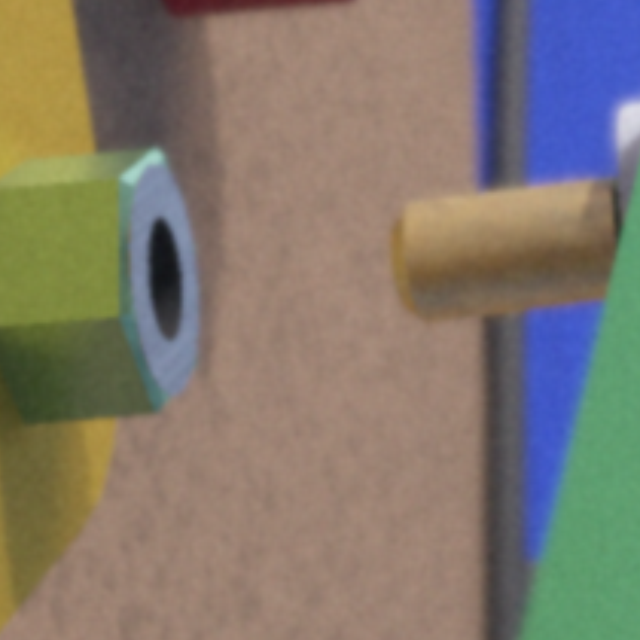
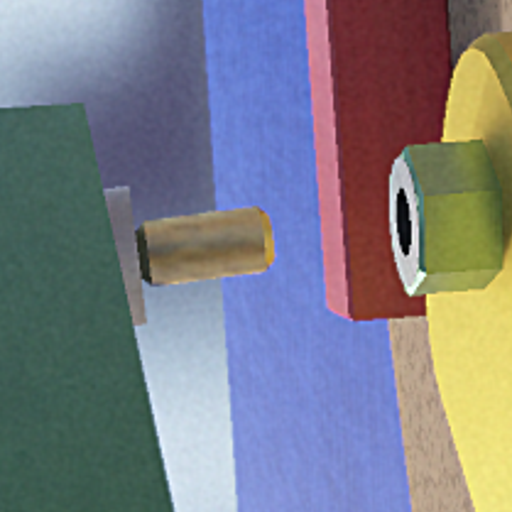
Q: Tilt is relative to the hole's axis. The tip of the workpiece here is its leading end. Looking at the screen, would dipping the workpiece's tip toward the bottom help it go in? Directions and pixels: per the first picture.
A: No
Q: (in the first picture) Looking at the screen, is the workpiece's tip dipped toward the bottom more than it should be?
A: Yes
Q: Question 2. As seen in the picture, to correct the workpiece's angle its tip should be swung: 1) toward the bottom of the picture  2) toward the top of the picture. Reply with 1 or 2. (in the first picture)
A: 2
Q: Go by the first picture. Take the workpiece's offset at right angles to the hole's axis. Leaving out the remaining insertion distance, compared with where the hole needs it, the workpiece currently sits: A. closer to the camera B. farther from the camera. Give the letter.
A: A
